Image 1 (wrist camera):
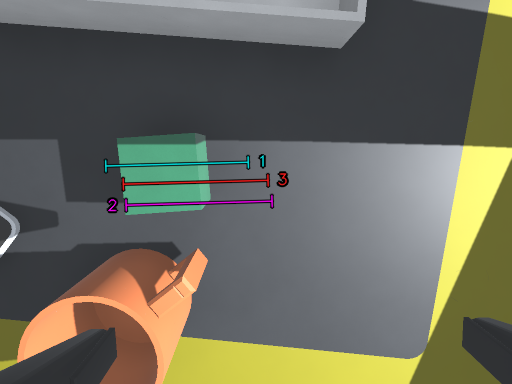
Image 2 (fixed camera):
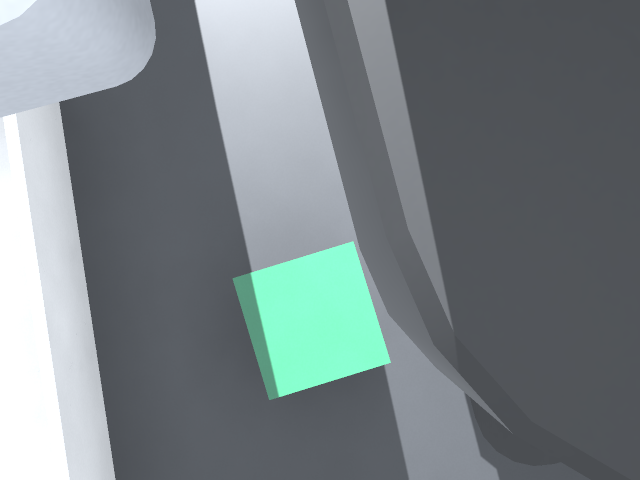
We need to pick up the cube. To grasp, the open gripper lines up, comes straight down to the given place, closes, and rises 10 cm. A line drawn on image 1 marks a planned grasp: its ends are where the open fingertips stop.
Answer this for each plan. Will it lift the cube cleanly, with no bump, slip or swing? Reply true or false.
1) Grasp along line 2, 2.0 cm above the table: false
